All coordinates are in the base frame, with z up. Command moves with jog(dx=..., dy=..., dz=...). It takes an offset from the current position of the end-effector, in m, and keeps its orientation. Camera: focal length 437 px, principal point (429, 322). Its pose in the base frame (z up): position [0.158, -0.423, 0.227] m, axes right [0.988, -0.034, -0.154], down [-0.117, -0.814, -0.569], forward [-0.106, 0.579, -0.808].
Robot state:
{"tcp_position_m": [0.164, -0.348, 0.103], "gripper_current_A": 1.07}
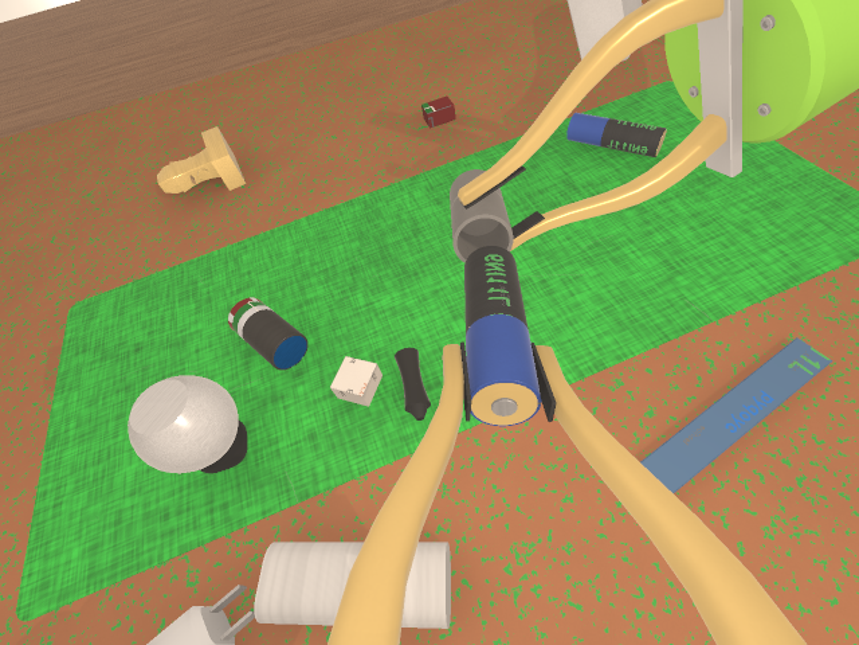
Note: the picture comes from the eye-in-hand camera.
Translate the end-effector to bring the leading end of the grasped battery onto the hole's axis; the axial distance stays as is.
jog(dx=-0.001, dy=0.001, dz=0.005)
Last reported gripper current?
1.07 A
